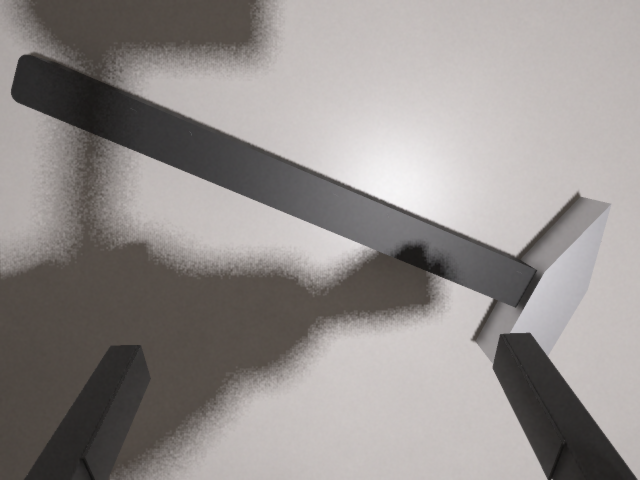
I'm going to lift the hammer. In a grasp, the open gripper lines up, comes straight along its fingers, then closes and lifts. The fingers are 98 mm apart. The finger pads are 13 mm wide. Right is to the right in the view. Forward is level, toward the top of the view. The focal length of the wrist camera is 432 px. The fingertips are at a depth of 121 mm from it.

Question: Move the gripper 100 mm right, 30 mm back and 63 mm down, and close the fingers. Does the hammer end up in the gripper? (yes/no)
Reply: no

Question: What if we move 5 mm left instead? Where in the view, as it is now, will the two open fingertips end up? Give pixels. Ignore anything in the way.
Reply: (129, 362) and (478, 351)

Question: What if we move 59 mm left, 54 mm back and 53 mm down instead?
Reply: (66, 413) and (296, 406)
